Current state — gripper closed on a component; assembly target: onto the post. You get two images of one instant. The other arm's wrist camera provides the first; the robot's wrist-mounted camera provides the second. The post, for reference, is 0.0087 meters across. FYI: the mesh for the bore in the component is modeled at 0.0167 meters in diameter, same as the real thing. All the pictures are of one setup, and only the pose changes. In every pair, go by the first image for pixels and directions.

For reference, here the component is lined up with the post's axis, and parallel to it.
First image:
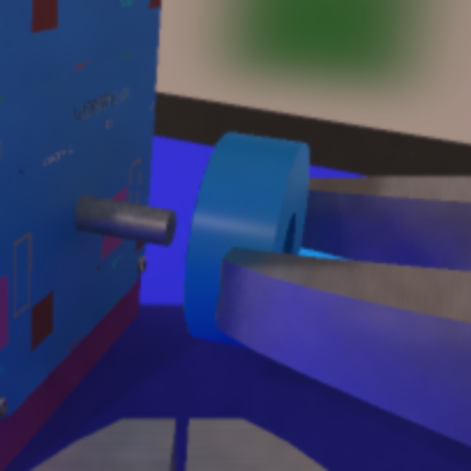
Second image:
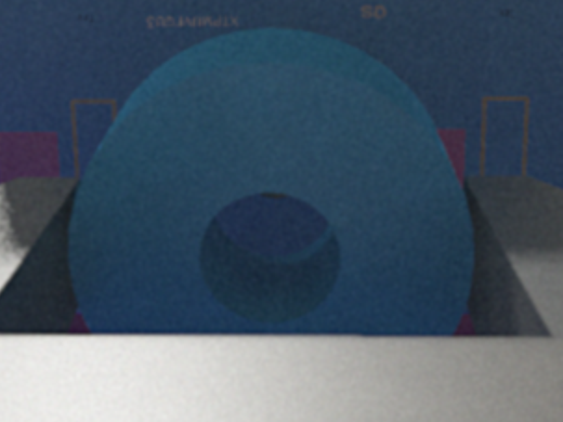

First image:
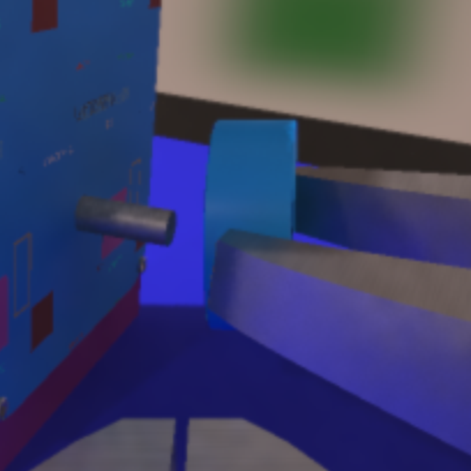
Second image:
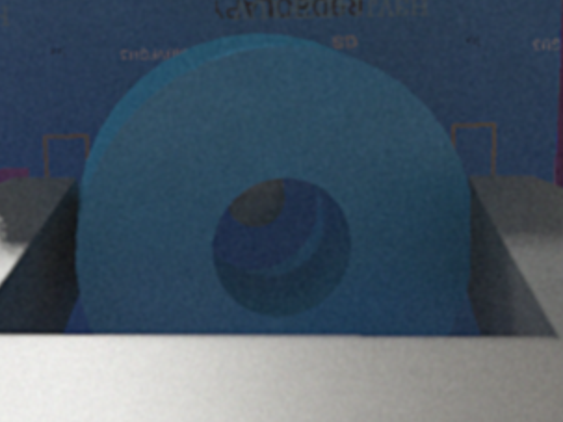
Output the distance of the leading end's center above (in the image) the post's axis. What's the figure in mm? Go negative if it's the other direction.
2
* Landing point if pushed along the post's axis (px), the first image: (171, 218)
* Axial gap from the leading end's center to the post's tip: 11 mm

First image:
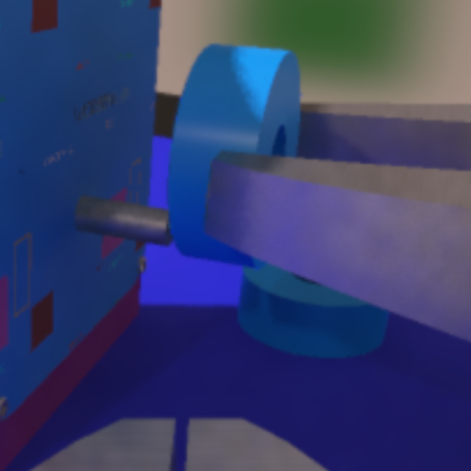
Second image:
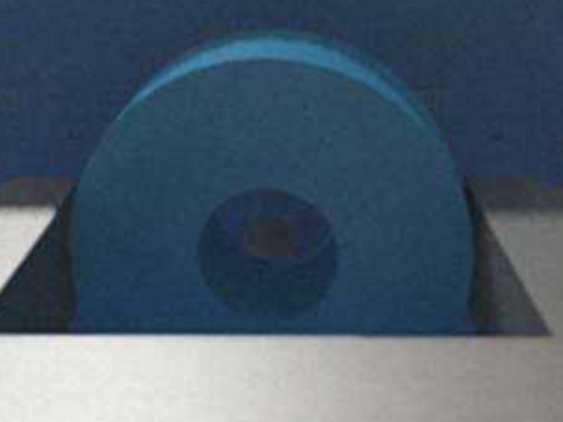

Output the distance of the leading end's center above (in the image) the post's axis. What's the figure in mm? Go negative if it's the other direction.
18
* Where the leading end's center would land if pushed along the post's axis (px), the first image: (180, 149)
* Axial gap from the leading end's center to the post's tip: 5 mm

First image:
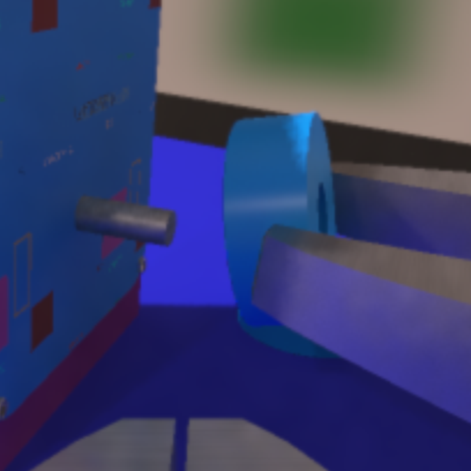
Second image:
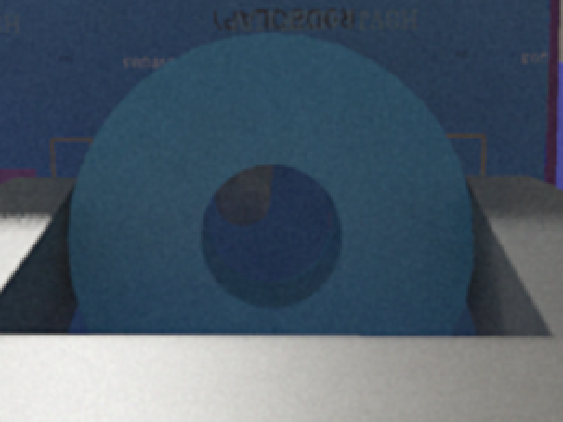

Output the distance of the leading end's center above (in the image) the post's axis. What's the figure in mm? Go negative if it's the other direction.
4
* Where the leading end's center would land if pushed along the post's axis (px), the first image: (177, 212)
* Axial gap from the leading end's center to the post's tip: 17 mm
